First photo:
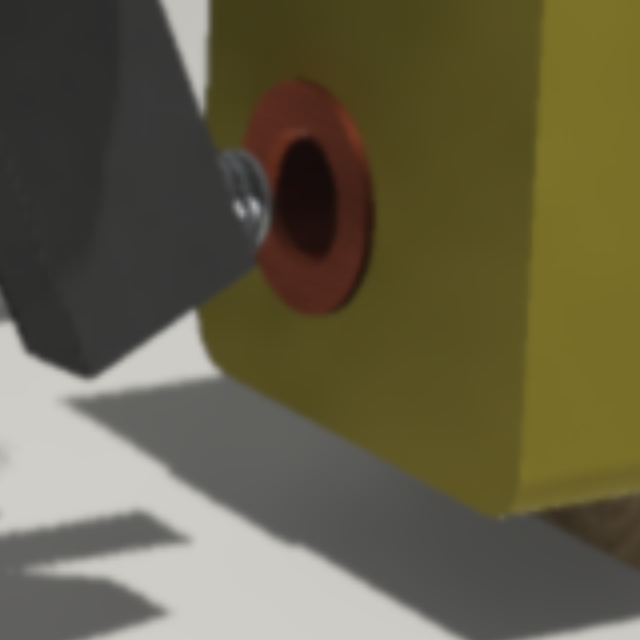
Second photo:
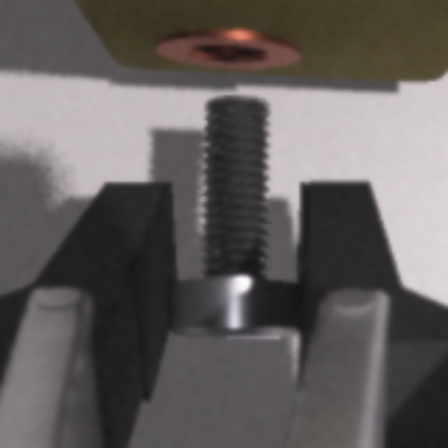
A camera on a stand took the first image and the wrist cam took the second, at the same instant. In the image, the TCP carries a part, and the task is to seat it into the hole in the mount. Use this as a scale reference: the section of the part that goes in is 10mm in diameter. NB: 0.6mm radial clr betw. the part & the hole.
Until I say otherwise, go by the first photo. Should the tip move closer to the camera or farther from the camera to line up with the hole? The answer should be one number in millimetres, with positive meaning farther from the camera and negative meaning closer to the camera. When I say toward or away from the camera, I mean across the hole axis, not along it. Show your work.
The first photo: tip at (242, 204), hole at (300, 198)
The second photo: tip at (237, 103), hole at (228, 54)
Let g be the gap along the axis, d the offset away from the first photo's camera, and s the offset downward in the first photo
s ≈ -0.1 mm
In the first photo it looks 5.3 mm out along the axis: 0.85 g + 0.53 d = 5.3
In the second photo it looks 1.8 mm across the axis (right is positive): -0.94 d + 0.35 s = 1.8
Solving: g = 7.5 mm, d = -2.0 mm
Final answer: 2.0
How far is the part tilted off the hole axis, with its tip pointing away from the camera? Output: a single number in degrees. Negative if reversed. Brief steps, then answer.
Tip at (242, 204)
10 mm back along its center line: (150, 208)
If it were straight, that would be at (147, 216)
The difference has a component of 3.3 px closer to the camera
At about 5.58 px/mm, that's 3.3 / 5.58 = 0.6 mm
Its back end leans asin(0.6 / 10) = 3° that way, so its tip points farther from the camera
Final answer: 3
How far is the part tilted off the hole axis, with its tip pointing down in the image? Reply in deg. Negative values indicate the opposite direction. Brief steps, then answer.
Tip at (242, 204)
10 mm back along its center line: (150, 208)
If it were straight, that would be at (147, 216)
The difference has a component of 8.0 px up in the image
At about 11.35 px/mm, that's 8.0 / 11.35 = 0.7 mm
Its back end leans asin(0.7 / 10) = 4° that way, so its tip points down in the image
Final answer: 4
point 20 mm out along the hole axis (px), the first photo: (112, 222)
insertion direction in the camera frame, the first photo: [0.85, -0.04, 0.52]
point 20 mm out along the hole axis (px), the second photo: (221, 188)
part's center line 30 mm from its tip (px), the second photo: (234, 308)
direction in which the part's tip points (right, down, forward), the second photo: [0.00, -0.98, 0.22]
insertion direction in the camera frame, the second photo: [0.04, -0.99, 0.14]
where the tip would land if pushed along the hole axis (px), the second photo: (240, 53)
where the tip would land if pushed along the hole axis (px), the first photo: (311, 195)
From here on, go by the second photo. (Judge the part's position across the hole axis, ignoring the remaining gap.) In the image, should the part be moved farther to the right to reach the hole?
No
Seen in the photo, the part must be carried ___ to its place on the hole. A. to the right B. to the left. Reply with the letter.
B
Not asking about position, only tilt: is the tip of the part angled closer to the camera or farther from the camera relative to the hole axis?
farther
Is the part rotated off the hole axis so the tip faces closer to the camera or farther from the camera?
farther
